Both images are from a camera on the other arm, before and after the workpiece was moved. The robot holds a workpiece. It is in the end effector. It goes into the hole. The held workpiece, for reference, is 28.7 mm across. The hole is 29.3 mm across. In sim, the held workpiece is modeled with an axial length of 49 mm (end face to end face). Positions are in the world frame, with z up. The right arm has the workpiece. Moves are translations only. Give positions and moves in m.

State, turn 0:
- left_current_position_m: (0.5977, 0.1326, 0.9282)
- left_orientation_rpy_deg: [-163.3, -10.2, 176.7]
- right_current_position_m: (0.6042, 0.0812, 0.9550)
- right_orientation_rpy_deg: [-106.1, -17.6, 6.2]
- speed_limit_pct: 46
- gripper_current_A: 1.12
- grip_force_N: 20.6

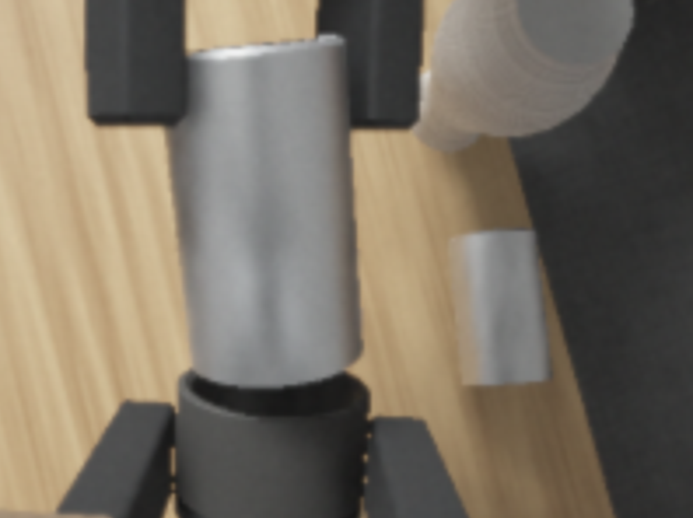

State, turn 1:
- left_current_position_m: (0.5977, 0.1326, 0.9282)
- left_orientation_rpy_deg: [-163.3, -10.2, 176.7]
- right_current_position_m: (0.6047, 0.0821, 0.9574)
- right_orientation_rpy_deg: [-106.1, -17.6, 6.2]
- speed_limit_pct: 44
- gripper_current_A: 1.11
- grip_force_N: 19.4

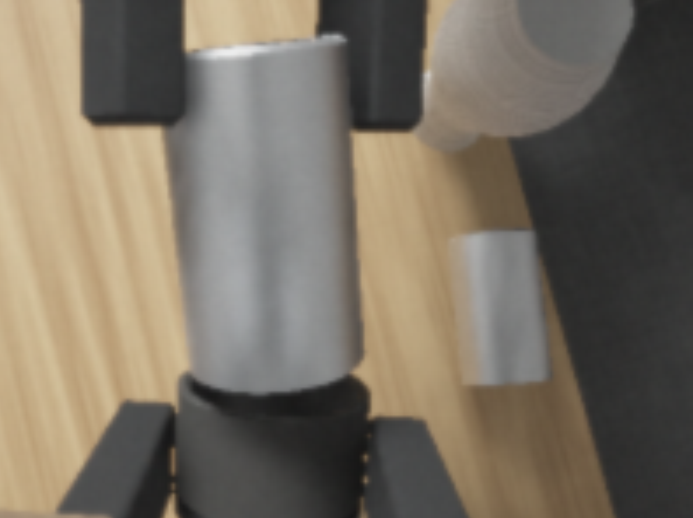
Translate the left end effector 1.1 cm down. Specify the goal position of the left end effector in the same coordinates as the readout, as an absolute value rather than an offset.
(0.5977, 0.1326, 0.9172)
